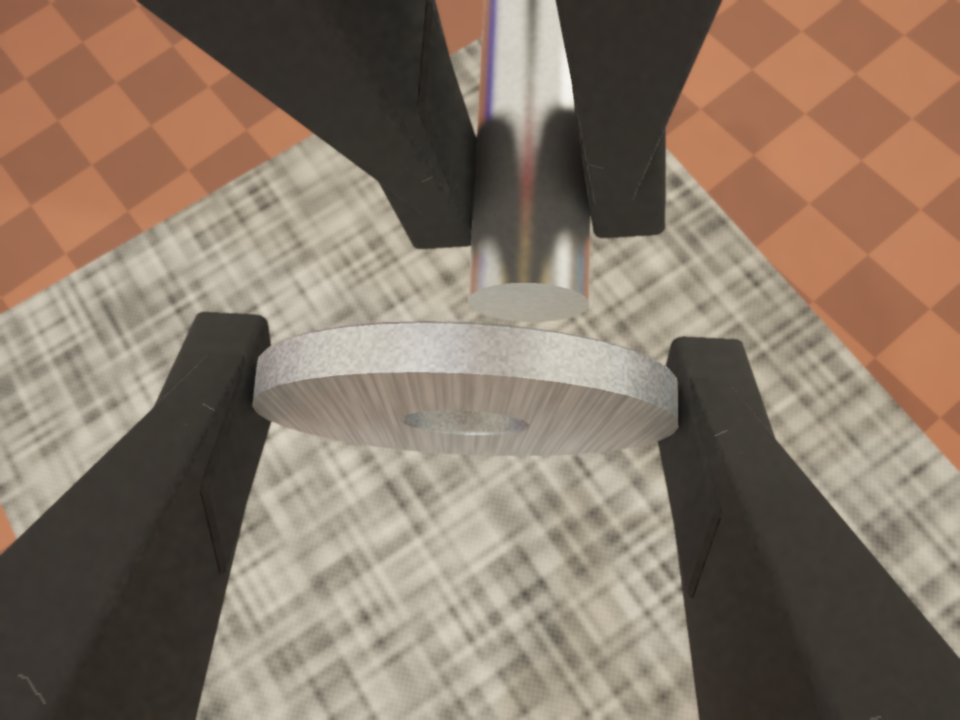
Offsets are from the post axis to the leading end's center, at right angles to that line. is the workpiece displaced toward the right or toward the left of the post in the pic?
toward the left
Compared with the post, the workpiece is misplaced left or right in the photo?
Left
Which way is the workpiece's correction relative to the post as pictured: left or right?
Right
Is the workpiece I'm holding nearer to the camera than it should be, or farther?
It's farther than it should be.
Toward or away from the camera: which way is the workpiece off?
Away from the camera
